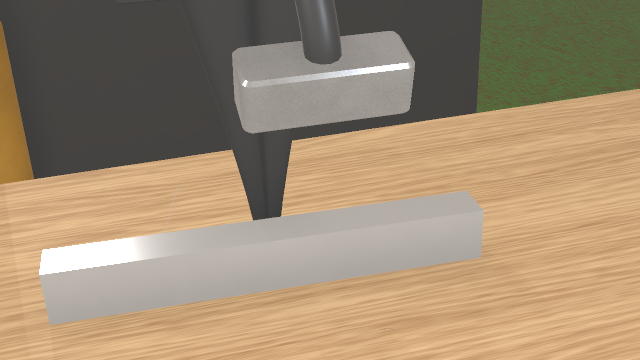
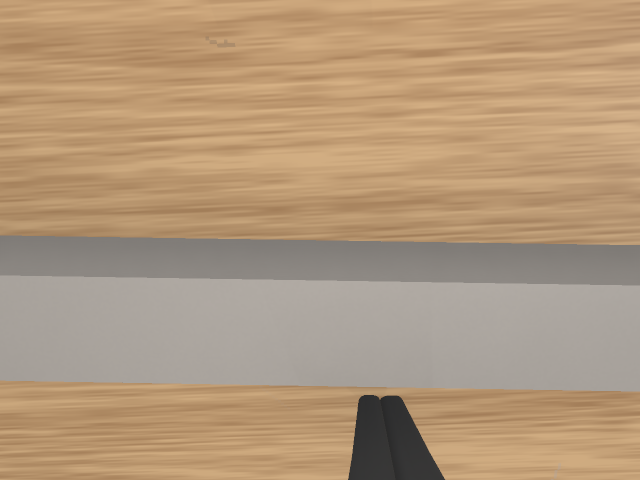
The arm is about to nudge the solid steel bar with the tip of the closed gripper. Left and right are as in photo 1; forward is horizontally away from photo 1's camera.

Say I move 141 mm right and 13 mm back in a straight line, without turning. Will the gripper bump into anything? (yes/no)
yes
